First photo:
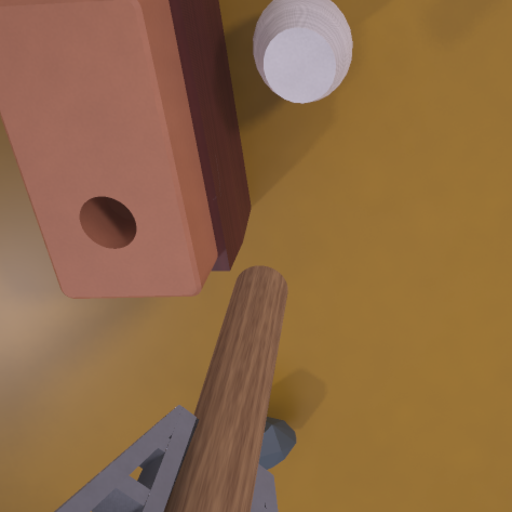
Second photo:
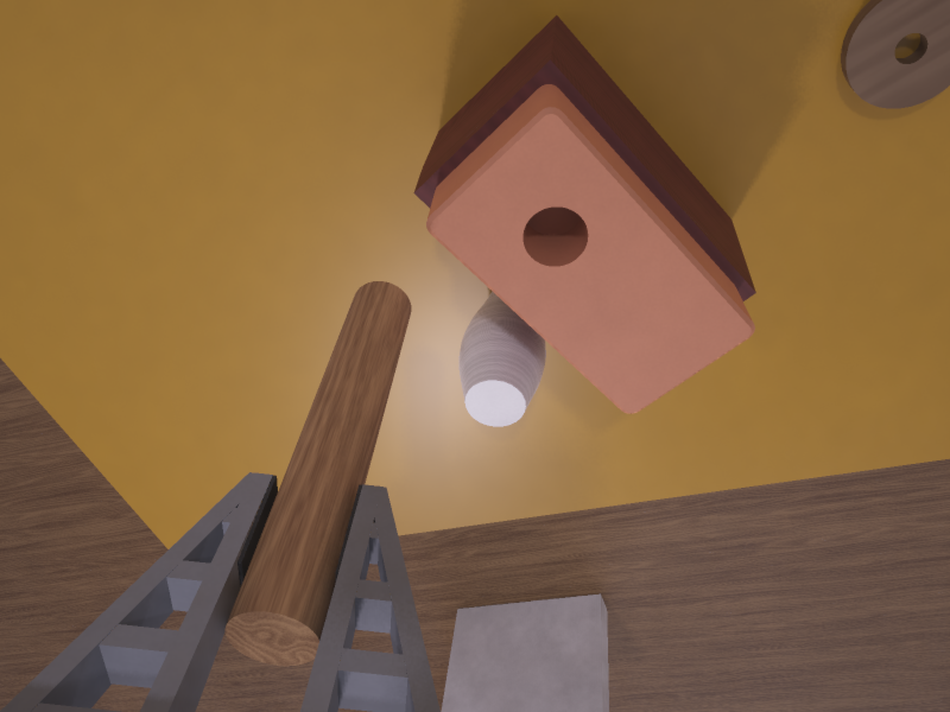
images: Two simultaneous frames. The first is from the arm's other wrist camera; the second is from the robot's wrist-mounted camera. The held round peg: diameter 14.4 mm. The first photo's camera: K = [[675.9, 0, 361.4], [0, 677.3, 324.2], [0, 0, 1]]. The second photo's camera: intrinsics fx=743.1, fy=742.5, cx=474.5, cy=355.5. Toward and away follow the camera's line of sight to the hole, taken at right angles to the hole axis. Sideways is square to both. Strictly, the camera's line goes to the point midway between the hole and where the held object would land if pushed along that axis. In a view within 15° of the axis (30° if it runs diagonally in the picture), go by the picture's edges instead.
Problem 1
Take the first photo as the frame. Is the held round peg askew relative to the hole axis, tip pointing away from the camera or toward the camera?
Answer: Away
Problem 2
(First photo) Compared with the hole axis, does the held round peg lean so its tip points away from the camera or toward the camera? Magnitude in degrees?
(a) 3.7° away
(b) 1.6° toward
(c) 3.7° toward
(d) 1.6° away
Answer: a
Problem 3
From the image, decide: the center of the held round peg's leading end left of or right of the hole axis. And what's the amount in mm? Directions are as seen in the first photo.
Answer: Right, 44 mm
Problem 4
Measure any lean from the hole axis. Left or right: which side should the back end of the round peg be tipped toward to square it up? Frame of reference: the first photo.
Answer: Left
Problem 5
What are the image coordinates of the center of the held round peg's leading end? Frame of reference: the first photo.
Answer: (261, 289)
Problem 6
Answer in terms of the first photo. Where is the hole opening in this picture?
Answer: (108, 223)
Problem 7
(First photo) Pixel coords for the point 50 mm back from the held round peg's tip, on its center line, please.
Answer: (233, 403)
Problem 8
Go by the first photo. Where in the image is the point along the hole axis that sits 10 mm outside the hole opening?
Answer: (93, 239)
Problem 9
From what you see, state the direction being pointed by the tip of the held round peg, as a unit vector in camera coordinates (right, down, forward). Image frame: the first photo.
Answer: [-0.01, -0.52, 0.85]
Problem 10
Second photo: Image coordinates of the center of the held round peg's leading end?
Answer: (382, 306)
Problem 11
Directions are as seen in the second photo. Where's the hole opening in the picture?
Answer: (555, 237)
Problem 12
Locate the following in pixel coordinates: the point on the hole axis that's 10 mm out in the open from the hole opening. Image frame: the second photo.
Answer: (556, 255)
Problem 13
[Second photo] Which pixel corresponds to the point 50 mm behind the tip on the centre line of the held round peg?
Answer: (335, 449)
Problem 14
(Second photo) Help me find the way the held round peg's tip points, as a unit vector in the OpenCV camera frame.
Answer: [0.08, -0.61, 0.79]
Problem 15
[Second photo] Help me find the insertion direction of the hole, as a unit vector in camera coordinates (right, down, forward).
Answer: [0.06, -0.55, 0.83]
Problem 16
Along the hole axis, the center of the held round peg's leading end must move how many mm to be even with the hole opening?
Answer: 7 mm
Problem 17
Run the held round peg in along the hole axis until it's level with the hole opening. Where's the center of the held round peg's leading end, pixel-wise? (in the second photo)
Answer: (386, 292)
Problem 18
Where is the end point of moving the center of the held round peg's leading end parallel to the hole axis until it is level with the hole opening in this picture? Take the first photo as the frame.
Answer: (265, 277)
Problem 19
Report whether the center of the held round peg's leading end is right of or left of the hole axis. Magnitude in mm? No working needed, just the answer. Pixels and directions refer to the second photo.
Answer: Left, 39 mm
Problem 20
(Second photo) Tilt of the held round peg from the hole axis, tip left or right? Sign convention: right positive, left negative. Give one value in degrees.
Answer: +1.0
